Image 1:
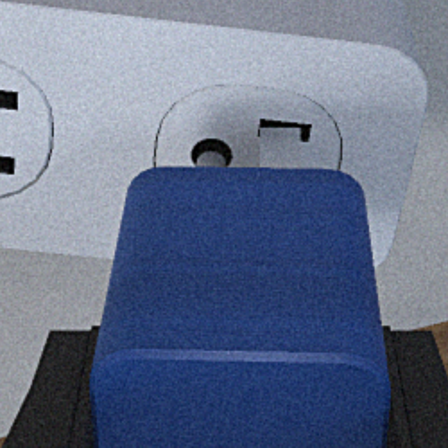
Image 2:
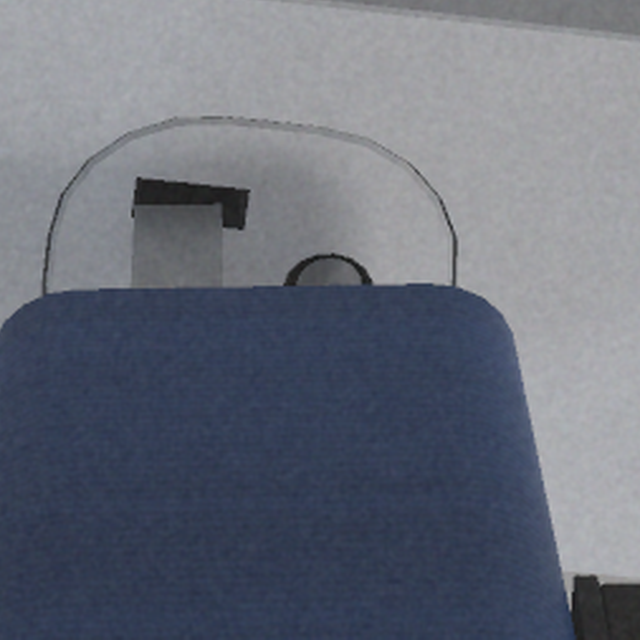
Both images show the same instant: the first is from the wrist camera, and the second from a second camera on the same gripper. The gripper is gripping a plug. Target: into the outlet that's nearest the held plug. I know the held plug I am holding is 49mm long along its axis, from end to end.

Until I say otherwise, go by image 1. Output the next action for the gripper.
Twist the plug 7° clockwise, as seen from its back end. Then push it straight in.
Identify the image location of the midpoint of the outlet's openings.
(247, 159)
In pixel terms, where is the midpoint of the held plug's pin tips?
(247, 162)
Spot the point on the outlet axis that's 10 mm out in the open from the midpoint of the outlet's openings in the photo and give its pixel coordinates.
(247, 200)
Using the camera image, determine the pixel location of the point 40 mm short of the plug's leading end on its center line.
(241, 365)
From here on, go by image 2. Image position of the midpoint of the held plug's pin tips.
(249, 282)
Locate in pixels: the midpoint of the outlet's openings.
(249, 283)
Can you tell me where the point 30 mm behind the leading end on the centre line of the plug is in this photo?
(259, 586)
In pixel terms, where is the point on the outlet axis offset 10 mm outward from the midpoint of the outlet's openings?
(248, 372)
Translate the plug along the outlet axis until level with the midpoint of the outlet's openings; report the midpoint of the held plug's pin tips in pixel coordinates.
(249, 279)
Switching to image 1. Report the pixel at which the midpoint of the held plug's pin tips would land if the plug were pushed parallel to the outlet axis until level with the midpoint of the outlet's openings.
(247, 161)
